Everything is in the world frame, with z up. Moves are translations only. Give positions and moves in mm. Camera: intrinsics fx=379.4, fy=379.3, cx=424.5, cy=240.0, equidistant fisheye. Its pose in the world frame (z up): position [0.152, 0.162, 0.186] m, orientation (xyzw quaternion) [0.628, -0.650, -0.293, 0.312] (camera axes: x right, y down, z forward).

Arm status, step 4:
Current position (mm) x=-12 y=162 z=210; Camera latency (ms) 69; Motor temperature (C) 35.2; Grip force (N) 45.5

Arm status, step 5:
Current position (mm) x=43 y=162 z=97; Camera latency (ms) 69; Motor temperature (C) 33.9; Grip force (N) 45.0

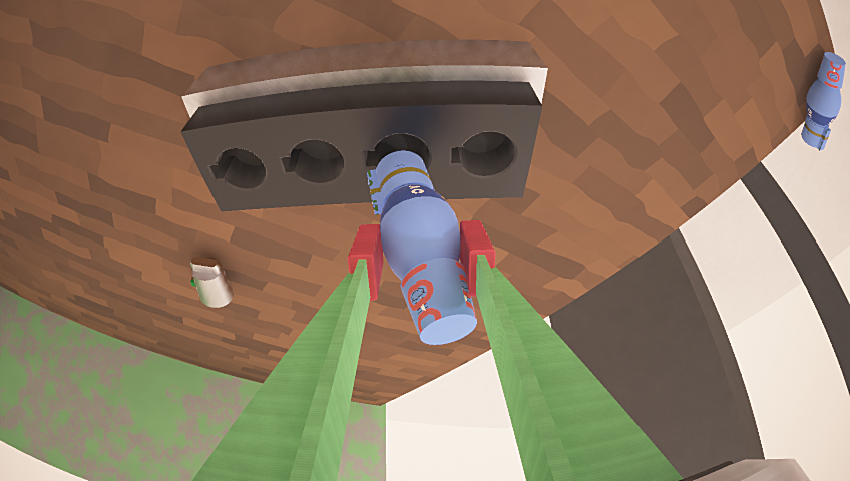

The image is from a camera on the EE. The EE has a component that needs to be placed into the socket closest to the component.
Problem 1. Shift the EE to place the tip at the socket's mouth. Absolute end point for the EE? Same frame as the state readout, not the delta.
x=47 y=161 z=94

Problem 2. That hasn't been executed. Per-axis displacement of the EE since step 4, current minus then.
x=55 y=0 z=-113

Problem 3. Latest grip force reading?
45.0 N

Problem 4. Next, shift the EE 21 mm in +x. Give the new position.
x=64 y=162 z=97
